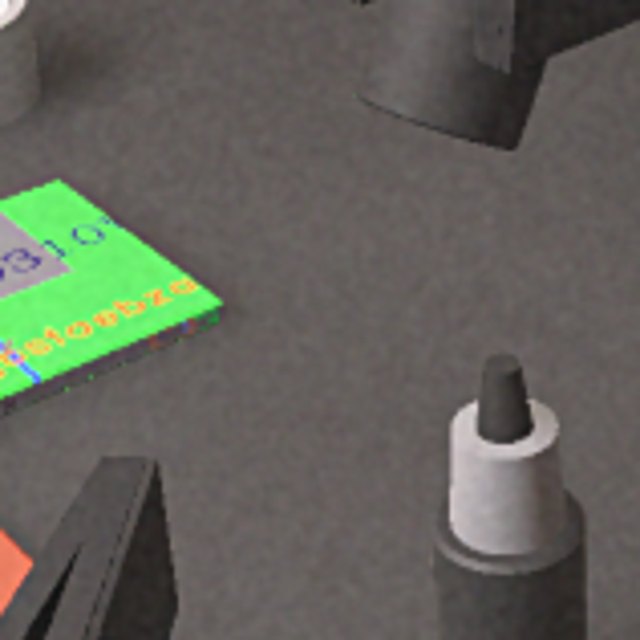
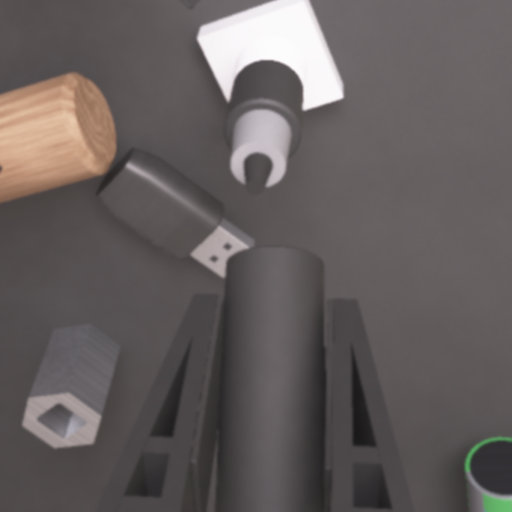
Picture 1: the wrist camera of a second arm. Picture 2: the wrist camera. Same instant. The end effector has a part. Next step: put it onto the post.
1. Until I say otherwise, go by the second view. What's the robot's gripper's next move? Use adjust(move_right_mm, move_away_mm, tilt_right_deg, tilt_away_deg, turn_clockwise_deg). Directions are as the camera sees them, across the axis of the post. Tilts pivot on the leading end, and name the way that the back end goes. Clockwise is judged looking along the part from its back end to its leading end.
adjust(-4.7, 2.9, -5, -29, 0)
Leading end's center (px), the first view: (435, 122)
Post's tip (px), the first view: (502, 363)
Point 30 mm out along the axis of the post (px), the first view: (491, 70)
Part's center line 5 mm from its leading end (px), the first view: (453, 68)
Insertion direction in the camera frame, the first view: [0.03, 0.88, 0.48]
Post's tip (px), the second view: (255, 187)
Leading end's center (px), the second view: (274, 263)
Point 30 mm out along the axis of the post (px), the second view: (240, 299)
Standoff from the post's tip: 24.2 mm
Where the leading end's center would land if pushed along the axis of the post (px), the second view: (282, 176)
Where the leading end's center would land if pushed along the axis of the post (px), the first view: (447, 352)

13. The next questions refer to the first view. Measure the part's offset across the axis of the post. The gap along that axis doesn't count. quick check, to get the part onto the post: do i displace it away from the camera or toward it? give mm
toward the camera, 2.3 mm

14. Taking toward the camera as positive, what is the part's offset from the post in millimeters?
-2.3 mm
